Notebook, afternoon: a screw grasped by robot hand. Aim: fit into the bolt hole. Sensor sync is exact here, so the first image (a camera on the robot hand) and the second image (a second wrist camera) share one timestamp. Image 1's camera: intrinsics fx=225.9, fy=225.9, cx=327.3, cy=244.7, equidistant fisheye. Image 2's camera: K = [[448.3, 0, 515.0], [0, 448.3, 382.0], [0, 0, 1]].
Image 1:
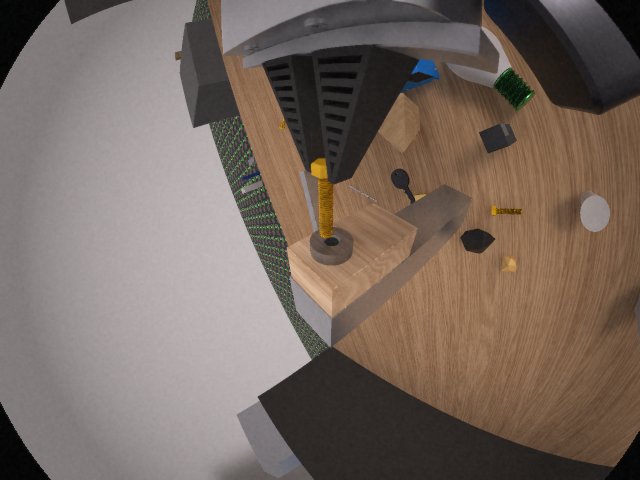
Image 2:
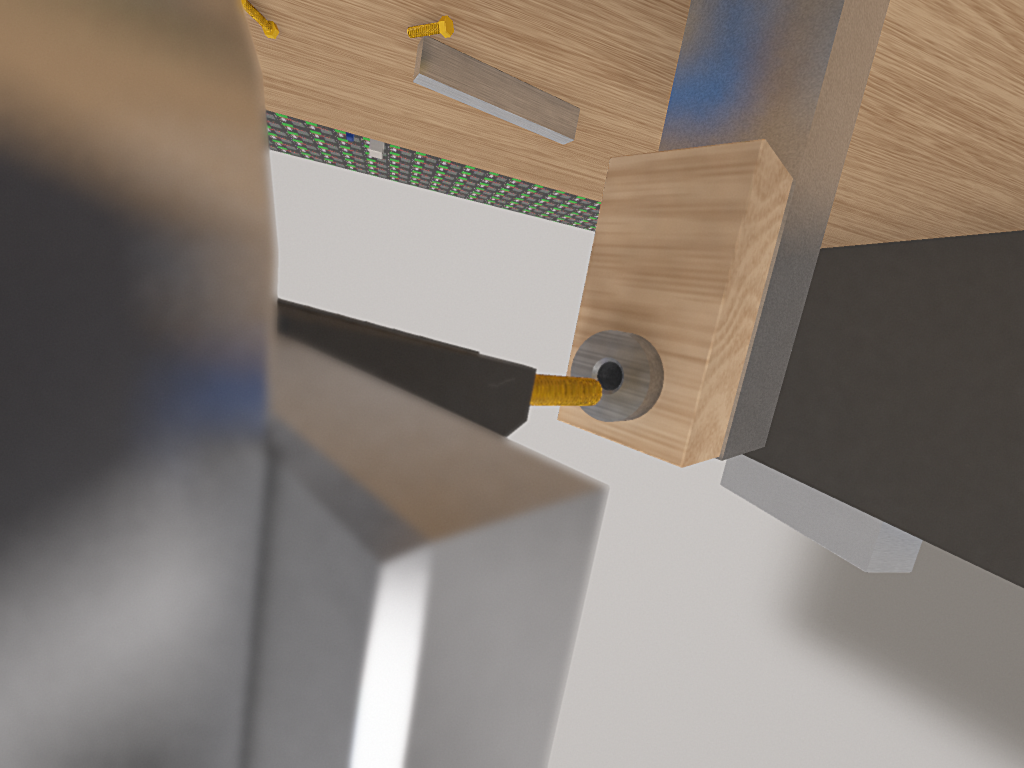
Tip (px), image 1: (326,234)
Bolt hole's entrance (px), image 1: (331,240)
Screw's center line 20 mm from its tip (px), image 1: (326,193)
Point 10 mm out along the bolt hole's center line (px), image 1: (331,222)
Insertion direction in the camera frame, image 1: [0.00, 0.75, 0.66]
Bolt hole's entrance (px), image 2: (607,376)
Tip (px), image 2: (591,391)
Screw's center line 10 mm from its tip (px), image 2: (561,390)
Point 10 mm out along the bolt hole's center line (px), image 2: (580,375)
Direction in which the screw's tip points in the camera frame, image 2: [0.70, 0.04, 0.71]
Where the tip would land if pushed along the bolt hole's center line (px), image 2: (605,391)
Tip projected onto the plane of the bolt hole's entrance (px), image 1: (326,243)

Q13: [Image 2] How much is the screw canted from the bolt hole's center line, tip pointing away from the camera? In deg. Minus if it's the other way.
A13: -1

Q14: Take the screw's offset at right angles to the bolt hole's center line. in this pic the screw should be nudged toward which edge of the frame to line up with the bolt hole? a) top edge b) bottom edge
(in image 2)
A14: a

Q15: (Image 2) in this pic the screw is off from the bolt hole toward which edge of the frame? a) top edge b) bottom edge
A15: b

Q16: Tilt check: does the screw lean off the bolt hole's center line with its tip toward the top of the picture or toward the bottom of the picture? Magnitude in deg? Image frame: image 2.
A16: 2 degrees down

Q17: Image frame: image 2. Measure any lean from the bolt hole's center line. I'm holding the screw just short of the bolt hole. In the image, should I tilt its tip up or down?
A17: Up

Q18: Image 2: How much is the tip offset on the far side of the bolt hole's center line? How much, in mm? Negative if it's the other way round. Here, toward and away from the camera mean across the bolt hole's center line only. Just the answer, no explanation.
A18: 1
